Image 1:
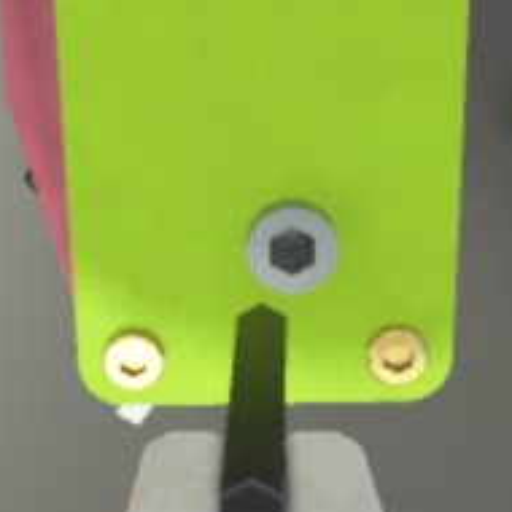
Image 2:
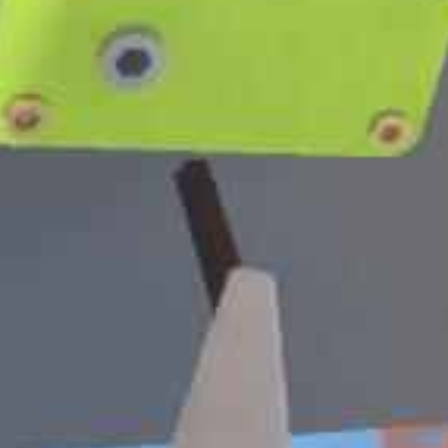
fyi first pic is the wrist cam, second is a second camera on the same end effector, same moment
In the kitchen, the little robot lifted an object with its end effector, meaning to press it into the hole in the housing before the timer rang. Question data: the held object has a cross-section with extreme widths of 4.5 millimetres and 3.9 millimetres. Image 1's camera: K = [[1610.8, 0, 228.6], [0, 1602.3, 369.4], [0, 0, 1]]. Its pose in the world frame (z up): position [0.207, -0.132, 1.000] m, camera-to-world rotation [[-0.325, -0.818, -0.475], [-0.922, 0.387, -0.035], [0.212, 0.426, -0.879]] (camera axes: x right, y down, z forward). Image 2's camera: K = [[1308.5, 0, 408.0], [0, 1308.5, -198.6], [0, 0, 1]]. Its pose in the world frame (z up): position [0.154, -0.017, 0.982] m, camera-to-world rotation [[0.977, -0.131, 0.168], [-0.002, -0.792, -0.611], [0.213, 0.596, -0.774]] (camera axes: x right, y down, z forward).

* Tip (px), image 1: (261, 328)
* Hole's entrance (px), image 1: (292, 251)
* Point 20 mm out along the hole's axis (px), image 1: (301, 341)
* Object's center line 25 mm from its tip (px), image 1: (253, 468)
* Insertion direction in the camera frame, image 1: [0.00, -0.44, 0.90]
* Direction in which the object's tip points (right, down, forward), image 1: [0.04, -0.39, 0.92]
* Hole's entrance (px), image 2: (133, 63)
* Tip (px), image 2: (192, 173)
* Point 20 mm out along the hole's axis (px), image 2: (149, 164)
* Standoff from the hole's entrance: 25.4 mm
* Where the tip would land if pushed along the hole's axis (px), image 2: (167, 43)
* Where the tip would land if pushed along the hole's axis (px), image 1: (256, 214)
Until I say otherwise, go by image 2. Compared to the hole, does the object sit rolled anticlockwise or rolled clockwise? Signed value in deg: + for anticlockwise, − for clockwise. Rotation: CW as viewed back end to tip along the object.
-1
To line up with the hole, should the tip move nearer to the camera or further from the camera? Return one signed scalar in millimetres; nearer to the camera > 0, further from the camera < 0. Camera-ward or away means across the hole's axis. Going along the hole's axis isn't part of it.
-1.9
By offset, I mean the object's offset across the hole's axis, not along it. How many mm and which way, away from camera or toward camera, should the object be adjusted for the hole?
1.9 mm away from the camera.
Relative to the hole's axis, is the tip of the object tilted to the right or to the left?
Left
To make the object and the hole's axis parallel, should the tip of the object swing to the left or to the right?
Right
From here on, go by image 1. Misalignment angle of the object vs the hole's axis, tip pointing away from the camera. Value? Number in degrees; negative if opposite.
3
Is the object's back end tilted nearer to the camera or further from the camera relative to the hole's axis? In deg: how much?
Nearer, 3 degrees
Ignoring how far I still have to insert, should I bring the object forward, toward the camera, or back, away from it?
I should bring it back.
